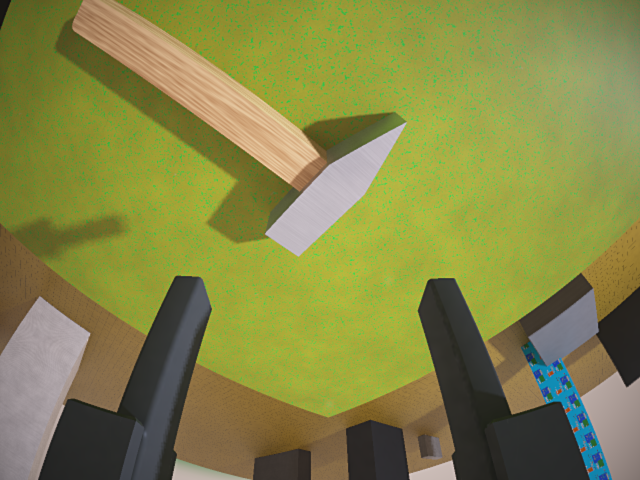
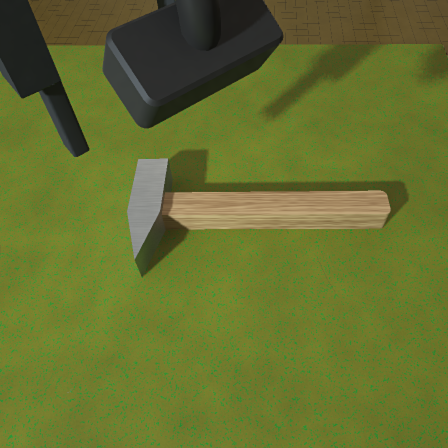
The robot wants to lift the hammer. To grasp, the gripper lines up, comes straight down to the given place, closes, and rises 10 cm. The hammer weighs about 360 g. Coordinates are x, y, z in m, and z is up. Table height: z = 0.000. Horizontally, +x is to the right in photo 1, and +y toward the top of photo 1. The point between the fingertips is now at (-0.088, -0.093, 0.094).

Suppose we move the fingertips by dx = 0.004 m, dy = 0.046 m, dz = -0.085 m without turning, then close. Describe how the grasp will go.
A finger hits the hammer on the way in.

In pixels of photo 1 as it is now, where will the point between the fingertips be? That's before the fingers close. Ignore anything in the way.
(323, 93)

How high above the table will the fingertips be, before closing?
0.010 m

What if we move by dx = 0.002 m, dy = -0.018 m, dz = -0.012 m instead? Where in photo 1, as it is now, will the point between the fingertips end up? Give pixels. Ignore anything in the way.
(321, 306)

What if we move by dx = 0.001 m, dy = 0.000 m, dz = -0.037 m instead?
(317, 228)

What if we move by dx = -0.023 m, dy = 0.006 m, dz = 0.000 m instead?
(235, 280)

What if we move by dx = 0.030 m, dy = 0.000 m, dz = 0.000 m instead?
(410, 292)
